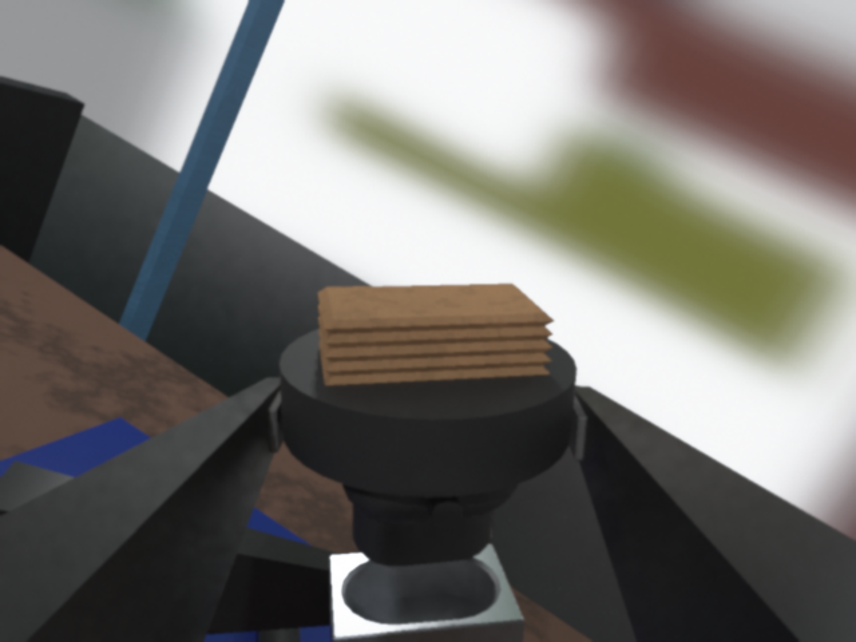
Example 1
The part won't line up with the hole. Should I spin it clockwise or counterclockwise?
Spin it 2° clockwise.
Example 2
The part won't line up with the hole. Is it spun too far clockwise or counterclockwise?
It's spun 2° too far counterclockwise.
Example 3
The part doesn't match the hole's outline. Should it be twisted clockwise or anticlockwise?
clockwise
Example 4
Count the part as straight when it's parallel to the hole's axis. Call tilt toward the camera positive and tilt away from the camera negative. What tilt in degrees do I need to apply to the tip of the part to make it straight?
+2°
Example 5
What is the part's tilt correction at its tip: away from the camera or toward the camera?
The tip needs 2° toward the camera.
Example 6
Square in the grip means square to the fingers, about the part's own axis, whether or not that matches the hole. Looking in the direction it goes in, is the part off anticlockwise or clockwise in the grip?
anticlockwise
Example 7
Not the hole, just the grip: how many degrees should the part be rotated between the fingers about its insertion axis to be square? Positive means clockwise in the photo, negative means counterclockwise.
12°
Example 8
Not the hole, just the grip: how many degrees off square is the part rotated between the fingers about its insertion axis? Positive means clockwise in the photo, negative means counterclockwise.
-12°
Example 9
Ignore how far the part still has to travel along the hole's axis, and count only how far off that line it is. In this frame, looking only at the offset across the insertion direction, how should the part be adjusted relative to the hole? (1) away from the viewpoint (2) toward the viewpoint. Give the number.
1
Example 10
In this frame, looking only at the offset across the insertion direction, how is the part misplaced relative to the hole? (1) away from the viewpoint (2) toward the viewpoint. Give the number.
2
